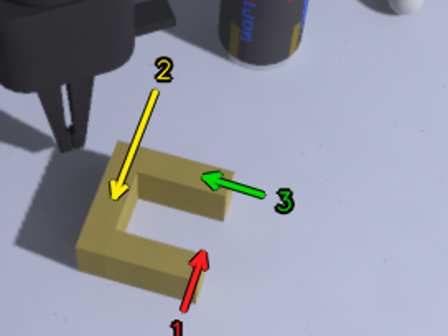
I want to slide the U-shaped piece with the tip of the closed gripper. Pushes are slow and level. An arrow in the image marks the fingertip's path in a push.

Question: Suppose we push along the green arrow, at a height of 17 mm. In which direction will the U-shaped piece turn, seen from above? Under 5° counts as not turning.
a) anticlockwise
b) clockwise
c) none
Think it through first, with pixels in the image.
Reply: The push goes from (262, 195) to (205, 177).
In the image, it goes mostly left.
The center of mass is at (146, 219).
The push's line passes above the center of mass.
Pushing left, above the center of mass, turns it counterclockwise.
Answer: a
